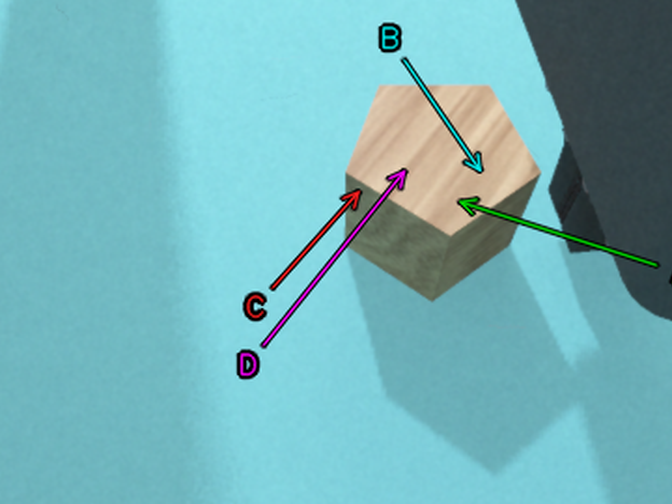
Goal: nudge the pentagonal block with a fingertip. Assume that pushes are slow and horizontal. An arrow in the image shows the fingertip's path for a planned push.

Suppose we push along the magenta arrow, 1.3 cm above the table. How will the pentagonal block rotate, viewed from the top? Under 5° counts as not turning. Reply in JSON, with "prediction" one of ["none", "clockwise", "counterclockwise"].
{"prediction": "clockwise"}
